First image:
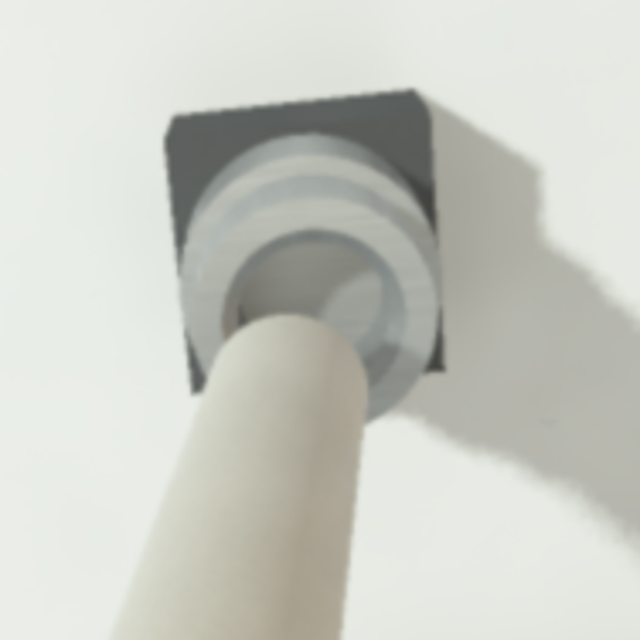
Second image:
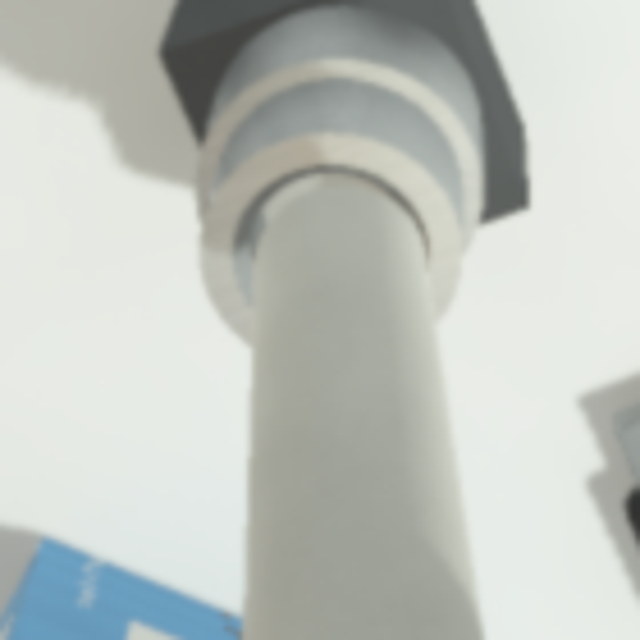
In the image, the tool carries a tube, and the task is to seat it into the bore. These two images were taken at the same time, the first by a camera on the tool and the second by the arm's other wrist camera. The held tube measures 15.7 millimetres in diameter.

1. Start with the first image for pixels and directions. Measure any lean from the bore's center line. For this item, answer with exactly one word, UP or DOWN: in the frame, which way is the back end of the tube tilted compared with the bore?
DOWN
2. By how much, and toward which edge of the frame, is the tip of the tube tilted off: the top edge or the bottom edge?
2° toward the top edge
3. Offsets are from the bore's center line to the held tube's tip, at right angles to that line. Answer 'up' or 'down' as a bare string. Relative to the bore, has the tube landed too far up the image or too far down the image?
down
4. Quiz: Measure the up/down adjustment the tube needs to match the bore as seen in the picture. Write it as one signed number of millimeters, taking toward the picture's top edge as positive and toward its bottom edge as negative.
+4.2 mm
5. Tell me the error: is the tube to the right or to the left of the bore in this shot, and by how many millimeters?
To the left, 2.7 millimeters
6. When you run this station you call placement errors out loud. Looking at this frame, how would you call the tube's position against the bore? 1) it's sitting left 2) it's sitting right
1
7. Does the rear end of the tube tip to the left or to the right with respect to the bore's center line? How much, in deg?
left, 5°
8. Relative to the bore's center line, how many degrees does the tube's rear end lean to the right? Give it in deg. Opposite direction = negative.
-5
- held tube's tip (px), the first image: (288, 391)
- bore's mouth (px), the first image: (313, 320)
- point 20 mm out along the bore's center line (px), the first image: (319, 370)
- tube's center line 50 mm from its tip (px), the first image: (237, 600)
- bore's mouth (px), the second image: (331, 255)
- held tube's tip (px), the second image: (340, 265)
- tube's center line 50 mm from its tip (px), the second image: (356, 526)
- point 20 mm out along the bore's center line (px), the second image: (319, 350)
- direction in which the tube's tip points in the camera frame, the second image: [-0.14, -0.27, 0.95]
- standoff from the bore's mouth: 12.5 mm
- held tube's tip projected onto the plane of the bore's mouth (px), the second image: (347, 210)
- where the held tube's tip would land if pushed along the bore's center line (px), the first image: (286, 359)
